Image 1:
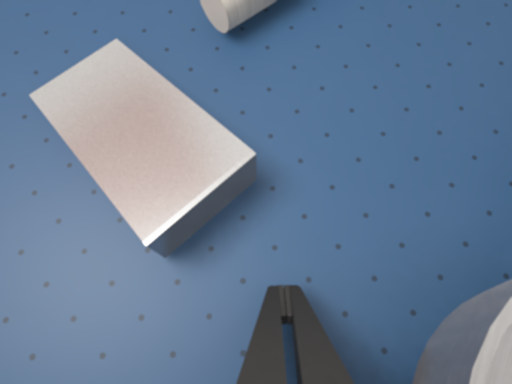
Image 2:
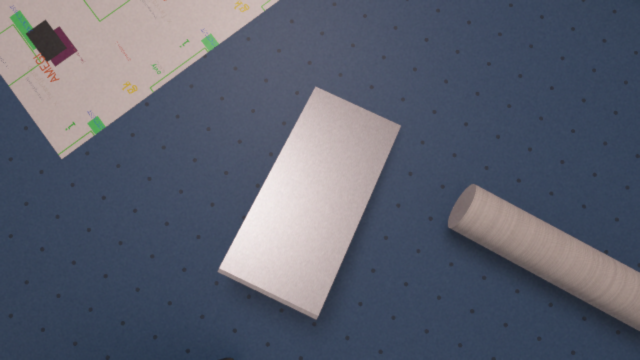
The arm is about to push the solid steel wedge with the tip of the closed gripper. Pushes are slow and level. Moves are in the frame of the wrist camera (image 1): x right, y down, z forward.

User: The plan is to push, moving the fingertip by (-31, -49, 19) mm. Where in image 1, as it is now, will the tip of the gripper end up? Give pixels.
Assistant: (212, 169)

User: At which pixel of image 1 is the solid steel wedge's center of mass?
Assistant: (151, 148)

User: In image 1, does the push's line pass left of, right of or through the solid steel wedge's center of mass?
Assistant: Right of it

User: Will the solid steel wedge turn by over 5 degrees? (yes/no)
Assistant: yes
